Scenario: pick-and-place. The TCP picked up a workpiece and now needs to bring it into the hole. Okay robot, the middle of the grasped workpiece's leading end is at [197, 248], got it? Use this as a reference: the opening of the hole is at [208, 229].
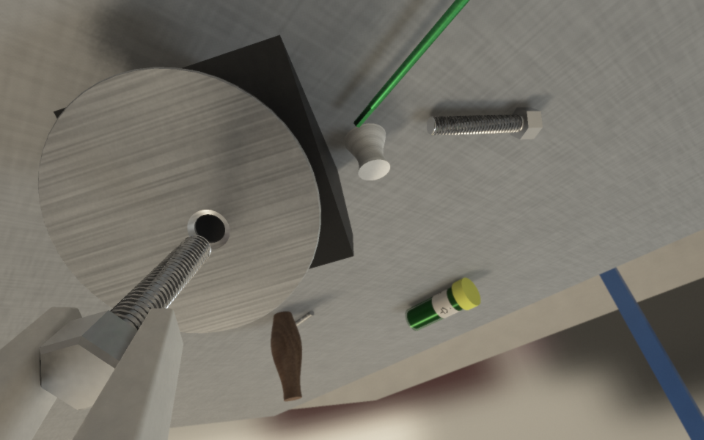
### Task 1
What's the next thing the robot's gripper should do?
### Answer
Move the workpiece 1.3 mm up in the image. Then push it straight in.
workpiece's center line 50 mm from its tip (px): [80, 375]
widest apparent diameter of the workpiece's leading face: 30 px
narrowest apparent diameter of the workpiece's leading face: 25 px
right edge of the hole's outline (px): [224, 229]
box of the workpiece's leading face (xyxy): [182, 234, 211, 261]
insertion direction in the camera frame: [-0.01, -0.33, 0.94]
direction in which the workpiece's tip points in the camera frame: [0.01, -0.33, 0.94]
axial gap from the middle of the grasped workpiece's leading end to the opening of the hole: 10.4 mm
